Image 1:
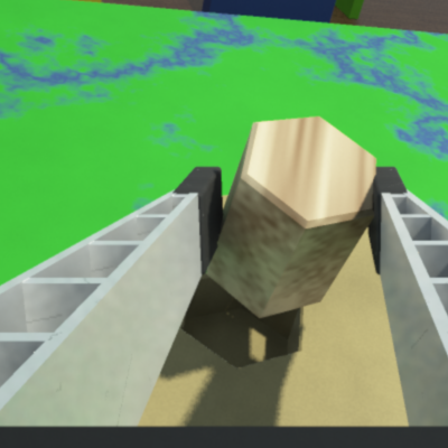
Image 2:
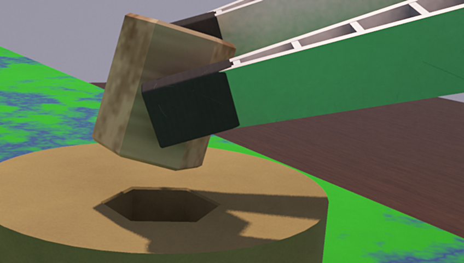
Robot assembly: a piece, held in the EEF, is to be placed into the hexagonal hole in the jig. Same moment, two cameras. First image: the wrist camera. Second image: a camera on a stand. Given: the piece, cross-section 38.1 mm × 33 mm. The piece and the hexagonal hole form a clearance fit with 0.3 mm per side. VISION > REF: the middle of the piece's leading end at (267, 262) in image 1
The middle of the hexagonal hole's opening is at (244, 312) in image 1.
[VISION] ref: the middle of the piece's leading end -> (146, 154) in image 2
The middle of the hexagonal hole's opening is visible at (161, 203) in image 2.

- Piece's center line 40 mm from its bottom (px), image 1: (309, 173)
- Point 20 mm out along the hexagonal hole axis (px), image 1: (259, 263)
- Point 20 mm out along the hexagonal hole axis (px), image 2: (164, 145)
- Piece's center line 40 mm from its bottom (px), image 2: (179, 39)
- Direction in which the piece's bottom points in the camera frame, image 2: [-0.28, 0.95, 0.10]
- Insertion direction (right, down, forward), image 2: [-0.07, 0.98, 0.21]
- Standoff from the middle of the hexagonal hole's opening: 0.0160 m
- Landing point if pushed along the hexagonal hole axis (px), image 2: (144, 199)
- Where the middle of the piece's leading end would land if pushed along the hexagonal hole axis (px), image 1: (256, 301)
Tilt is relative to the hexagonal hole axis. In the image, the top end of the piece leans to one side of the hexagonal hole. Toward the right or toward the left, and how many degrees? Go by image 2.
Toward the right, 13.0°
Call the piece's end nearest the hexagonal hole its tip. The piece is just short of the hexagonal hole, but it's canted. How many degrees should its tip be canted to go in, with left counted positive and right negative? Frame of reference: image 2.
-13.0°
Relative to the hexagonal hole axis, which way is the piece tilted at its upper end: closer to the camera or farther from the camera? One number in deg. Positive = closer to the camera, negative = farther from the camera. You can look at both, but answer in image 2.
-4.5
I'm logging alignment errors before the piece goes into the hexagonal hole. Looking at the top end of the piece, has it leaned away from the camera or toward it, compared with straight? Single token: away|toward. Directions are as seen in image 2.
away
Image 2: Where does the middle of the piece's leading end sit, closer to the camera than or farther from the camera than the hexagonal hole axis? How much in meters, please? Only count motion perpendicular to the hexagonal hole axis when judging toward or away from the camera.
Farther, 0.0026 m
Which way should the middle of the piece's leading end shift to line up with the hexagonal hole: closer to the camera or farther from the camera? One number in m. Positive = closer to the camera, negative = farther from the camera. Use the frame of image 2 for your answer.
0.0026
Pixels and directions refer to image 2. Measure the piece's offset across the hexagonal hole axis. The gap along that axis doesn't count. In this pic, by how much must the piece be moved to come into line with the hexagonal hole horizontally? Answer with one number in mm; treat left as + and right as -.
-5.7 mm
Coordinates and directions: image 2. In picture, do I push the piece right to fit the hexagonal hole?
Yes
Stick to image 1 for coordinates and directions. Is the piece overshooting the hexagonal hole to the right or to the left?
right
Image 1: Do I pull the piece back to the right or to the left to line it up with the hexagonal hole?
left
